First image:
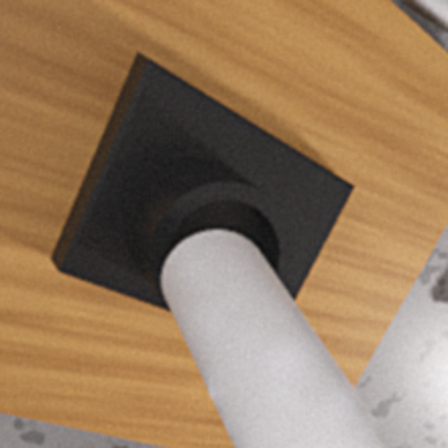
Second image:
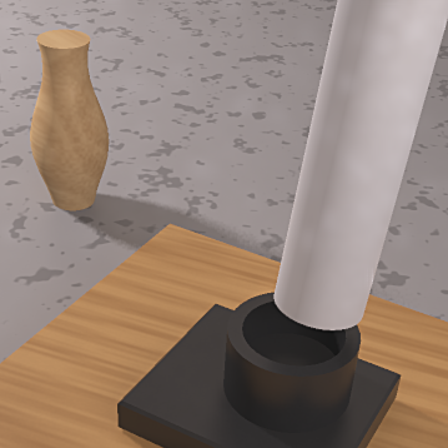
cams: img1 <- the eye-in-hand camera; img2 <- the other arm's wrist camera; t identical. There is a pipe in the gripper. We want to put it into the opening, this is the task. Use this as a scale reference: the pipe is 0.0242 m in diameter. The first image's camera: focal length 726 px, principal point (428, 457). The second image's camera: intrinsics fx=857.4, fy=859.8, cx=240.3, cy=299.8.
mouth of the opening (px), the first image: (225, 258)
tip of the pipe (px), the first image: (215, 280)
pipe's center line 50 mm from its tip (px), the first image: (287, 405)
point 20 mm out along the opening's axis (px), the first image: (259, 290)
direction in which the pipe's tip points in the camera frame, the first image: [-0.46, -0.63, 0.63]
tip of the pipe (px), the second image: (318, 303)
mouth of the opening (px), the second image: (294, 331)
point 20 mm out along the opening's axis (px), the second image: (301, 270)
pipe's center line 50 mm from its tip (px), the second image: (363, 125)
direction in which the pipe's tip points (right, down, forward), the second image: [-0.16, 0.84, 0.53]
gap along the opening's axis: 9 mm
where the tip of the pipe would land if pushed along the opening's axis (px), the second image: (315, 328)
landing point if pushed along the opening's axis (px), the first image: (202, 266)
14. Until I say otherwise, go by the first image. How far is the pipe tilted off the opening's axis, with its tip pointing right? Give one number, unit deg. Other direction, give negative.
+6
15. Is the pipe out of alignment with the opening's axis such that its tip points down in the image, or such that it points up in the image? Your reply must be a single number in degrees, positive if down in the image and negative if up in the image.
-4
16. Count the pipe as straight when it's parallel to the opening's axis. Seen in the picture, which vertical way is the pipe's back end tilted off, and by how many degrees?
Down, 4°
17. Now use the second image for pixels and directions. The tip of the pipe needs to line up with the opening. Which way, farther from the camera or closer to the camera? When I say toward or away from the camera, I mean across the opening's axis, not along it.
closer
